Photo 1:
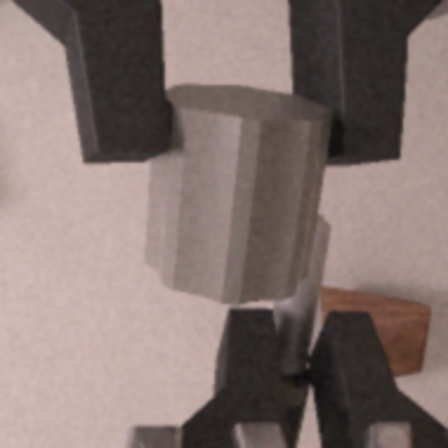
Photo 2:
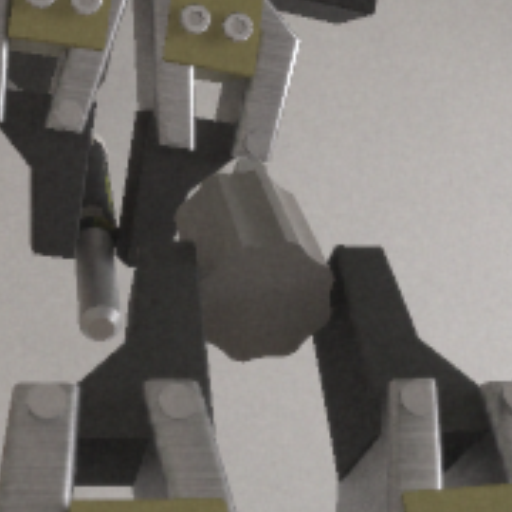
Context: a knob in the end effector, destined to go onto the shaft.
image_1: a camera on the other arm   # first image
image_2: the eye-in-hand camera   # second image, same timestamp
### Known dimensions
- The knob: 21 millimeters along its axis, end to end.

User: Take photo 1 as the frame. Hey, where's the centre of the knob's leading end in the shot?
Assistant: (226, 267)
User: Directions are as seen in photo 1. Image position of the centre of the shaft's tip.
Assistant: (309, 215)
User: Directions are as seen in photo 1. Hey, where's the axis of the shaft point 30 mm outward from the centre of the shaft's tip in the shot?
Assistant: (331, 29)
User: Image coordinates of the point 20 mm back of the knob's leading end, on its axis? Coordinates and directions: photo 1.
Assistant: (242, 111)
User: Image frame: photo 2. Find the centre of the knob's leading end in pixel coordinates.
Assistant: (237, 226)
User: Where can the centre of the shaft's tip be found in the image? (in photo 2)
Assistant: (101, 329)
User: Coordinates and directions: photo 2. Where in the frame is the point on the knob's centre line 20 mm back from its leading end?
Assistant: (262, 298)
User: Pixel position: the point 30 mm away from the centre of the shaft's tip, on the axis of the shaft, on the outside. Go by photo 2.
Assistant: (112, 455)
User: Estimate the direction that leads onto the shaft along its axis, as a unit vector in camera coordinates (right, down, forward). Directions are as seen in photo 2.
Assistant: [0.00, -0.56, 0.83]
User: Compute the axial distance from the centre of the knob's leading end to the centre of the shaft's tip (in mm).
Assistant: 1.2 mm
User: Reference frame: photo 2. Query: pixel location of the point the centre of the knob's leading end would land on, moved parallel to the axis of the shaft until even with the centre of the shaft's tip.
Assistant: (235, 222)
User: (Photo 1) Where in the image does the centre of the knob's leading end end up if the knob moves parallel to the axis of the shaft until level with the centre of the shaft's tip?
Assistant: (225, 276)
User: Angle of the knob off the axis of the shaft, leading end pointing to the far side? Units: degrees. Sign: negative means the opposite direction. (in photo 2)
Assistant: 0
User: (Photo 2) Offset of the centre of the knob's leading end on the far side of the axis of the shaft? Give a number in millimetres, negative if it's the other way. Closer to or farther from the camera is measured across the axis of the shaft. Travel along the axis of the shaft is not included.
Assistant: -15.1
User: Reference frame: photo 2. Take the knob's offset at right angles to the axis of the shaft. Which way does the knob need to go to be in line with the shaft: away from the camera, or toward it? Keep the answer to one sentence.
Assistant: It needs to go away from the camera.
